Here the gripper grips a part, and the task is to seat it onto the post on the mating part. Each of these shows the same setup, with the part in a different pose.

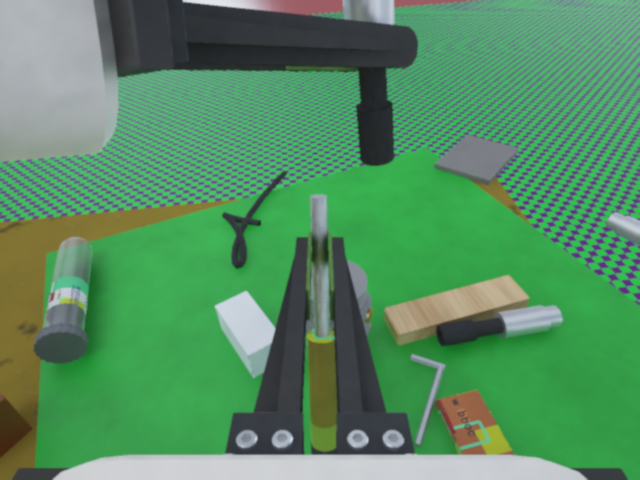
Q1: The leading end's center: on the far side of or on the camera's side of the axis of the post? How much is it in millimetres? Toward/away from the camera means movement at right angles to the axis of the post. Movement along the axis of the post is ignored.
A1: 21 mm to the far side
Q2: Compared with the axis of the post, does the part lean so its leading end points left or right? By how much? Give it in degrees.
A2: 5° right
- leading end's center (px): (377,158)
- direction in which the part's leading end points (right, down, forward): [0.12, 0.81, 0.57]

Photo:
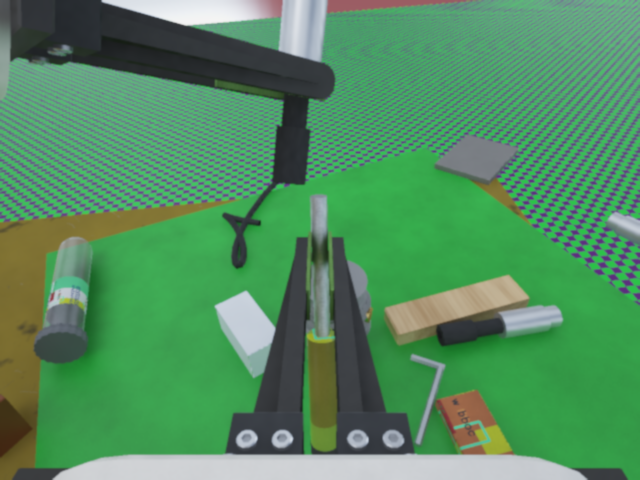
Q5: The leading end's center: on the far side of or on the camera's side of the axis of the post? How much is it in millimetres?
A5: 19 mm to the far side
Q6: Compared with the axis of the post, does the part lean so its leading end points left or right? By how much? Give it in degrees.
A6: 8° left
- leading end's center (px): (288,182)
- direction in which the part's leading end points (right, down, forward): [-0.11, 0.98, 0.19]

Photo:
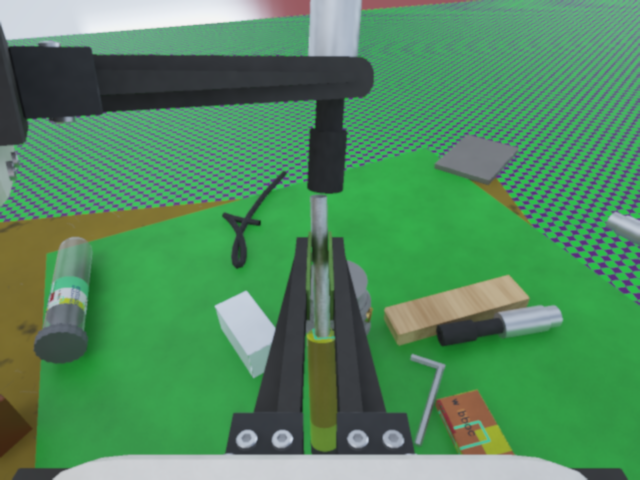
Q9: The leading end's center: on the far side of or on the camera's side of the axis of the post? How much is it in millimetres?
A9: 2 mm to the far side
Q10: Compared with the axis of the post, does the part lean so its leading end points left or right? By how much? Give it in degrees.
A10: 5° left
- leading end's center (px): (325,189)
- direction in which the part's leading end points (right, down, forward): [-0.05, 0.94, 0.34]

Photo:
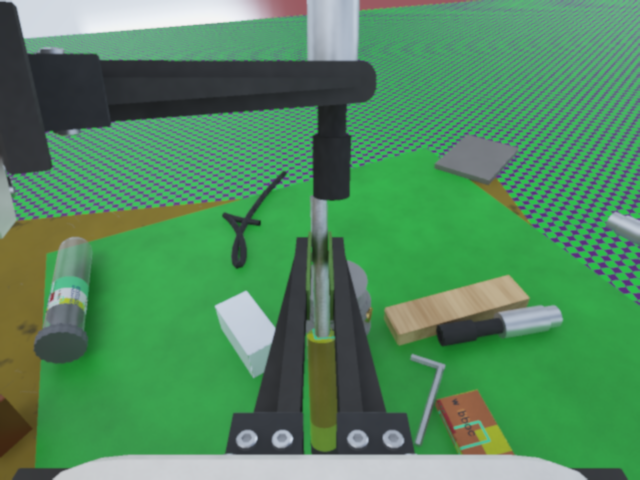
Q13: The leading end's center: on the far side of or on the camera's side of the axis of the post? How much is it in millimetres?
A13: 3 mm to the camera's side
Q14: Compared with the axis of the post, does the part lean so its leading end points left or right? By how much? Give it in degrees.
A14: 2° left
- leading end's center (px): (331,196)
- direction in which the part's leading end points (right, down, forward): [0.00, 0.94, 0.34]

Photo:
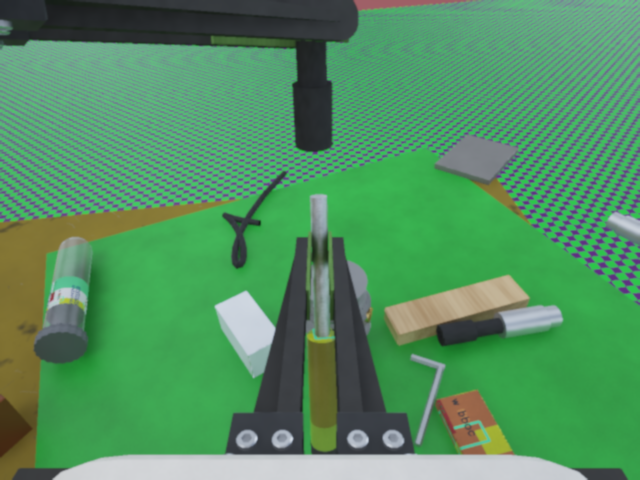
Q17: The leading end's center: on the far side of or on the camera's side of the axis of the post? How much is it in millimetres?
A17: 2 mm to the far side
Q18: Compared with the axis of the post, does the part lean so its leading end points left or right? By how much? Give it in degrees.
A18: 0°
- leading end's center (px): (314,145)
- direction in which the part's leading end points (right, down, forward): [0.02, 0.85, 0.53]

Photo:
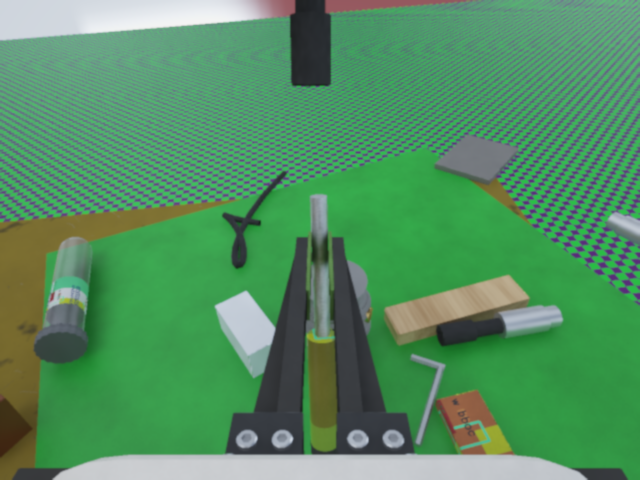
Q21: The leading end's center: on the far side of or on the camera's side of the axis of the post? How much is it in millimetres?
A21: 1 mm to the camera's side
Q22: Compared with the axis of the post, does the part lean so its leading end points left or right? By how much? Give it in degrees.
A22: 1° left
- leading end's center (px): (311,85)
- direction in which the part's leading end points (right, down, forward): [0.01, 0.96, 0.28]

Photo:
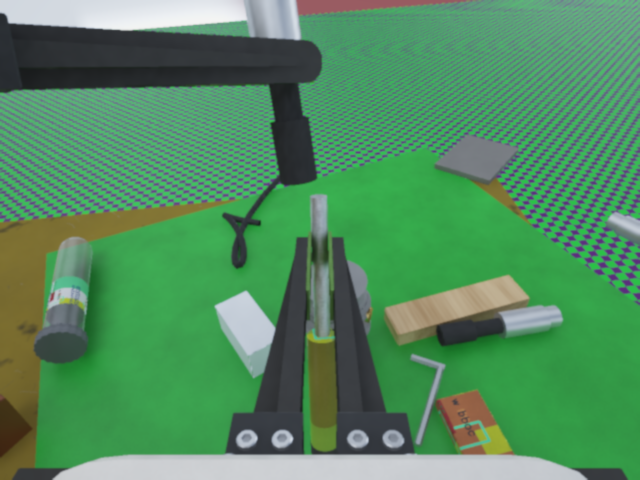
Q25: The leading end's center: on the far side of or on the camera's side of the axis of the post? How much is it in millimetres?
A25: 2 mm to the camera's side
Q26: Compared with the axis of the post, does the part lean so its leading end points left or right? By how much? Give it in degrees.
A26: 7° right
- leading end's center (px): (299,180)
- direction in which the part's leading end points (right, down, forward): [0.14, 0.93, 0.33]

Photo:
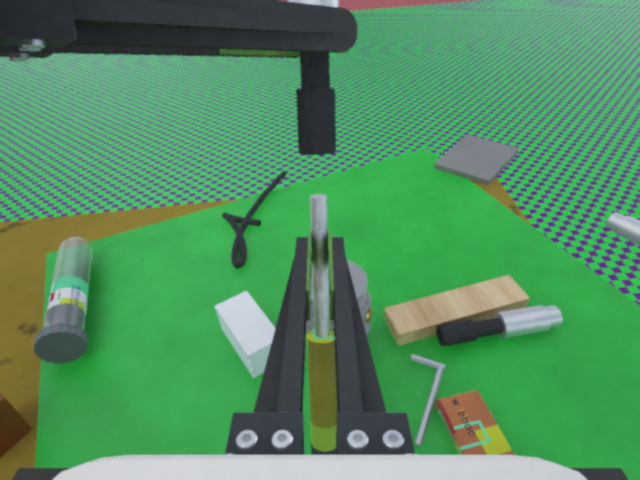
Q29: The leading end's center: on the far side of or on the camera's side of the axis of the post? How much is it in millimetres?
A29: 0 mm
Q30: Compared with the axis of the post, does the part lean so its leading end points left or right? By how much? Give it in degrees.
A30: 0°
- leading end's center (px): (317,152)
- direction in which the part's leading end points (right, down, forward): [0.03, 0.95, 0.30]
